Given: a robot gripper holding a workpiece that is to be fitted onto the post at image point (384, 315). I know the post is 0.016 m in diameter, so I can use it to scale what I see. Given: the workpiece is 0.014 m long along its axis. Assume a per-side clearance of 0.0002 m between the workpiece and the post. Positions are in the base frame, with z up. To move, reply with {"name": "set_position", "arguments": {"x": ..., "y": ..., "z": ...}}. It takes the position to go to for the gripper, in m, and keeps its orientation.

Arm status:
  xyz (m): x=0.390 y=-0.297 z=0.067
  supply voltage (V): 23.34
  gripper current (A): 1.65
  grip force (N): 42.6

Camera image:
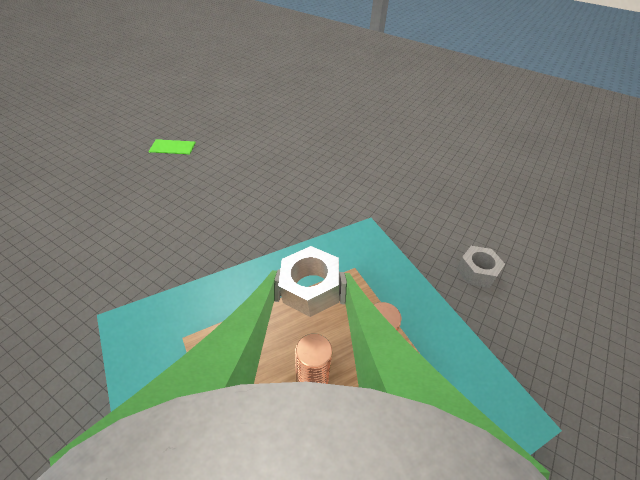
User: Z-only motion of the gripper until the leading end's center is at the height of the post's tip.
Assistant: {"name": "set_position", "arguments": {"x": 0.390, "y": -0.297, "z": 0.062}}
